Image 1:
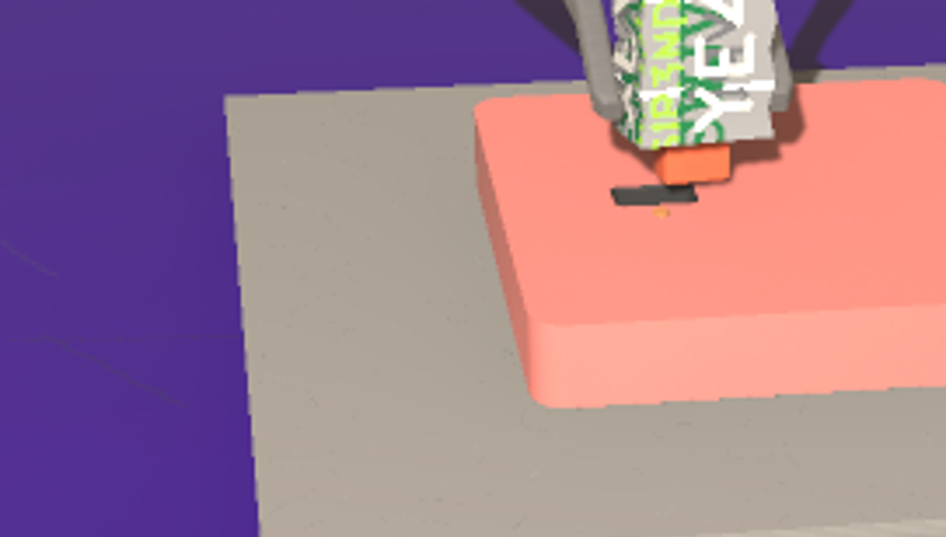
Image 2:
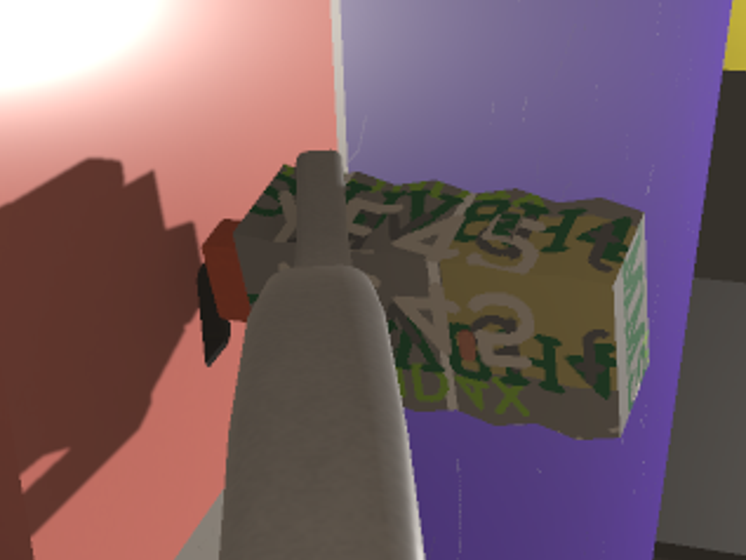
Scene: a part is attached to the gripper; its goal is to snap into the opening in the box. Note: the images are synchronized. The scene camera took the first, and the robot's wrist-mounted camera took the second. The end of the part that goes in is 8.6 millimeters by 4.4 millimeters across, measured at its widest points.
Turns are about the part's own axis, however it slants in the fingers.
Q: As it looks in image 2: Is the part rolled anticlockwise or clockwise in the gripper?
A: Anticlockwise
